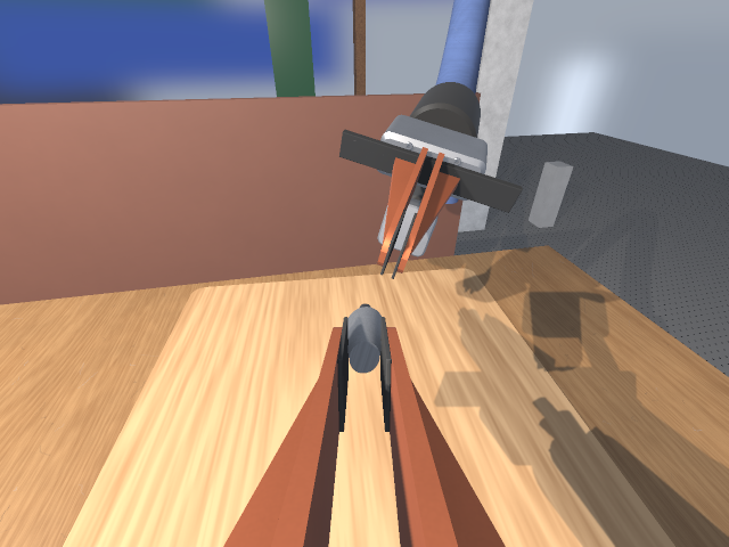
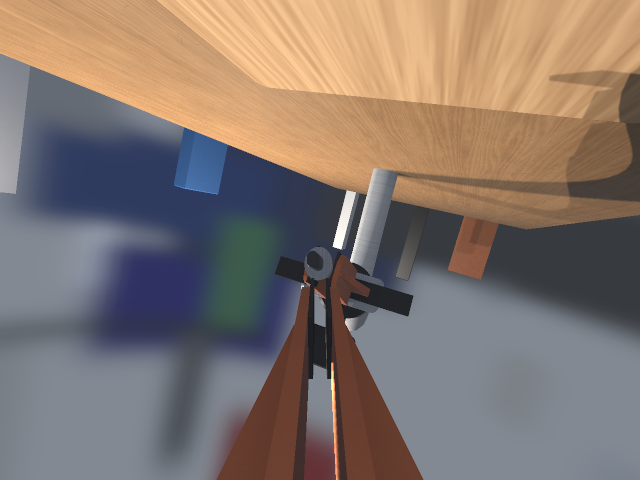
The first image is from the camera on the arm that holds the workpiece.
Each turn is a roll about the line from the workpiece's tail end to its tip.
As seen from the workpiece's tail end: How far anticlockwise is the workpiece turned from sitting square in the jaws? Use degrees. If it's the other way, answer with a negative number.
-15.6

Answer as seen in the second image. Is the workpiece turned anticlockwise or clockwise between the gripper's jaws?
anticlockwise
